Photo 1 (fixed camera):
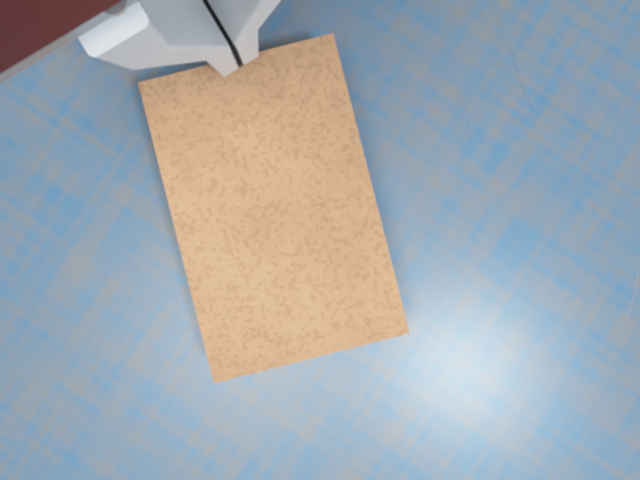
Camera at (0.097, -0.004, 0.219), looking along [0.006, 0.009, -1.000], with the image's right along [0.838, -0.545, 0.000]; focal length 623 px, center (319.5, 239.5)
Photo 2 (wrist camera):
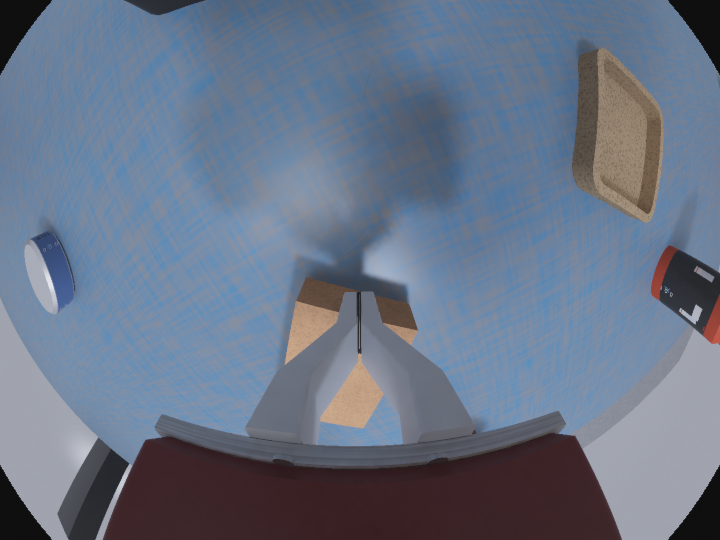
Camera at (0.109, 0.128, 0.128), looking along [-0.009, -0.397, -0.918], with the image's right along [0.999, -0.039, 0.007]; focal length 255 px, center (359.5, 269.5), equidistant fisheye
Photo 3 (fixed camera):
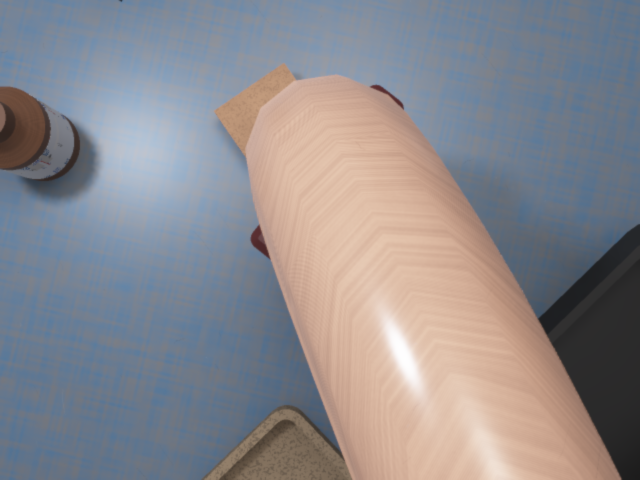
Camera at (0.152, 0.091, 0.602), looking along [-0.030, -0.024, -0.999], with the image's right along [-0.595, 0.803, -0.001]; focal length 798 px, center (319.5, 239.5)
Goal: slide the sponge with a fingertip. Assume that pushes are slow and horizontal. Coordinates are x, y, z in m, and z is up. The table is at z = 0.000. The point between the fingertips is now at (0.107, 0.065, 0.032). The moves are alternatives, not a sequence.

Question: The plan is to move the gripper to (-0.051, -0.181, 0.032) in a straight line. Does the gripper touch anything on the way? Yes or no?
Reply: No

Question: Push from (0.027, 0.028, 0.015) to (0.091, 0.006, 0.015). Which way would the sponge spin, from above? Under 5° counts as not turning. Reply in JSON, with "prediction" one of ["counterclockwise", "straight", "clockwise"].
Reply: {"prediction": "counterclockwise"}

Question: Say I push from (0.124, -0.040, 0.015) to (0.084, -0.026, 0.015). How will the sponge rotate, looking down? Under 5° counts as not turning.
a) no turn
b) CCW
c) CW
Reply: c

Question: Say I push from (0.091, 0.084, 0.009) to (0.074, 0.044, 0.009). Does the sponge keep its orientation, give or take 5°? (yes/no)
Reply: no

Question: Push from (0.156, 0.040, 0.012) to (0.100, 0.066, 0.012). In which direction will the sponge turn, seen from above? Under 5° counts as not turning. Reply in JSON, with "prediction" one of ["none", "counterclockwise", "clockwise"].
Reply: {"prediction": "counterclockwise"}

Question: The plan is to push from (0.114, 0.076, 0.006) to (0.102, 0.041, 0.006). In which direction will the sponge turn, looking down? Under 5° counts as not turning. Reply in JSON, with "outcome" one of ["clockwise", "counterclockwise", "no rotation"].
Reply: {"outcome": "no rotation"}

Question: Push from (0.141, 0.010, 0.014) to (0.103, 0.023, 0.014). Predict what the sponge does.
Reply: It slides, and turns counterclockwise by about 20° (seen from above).

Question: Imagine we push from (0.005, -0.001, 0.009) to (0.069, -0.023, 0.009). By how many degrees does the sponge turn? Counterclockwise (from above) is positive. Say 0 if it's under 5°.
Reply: 22
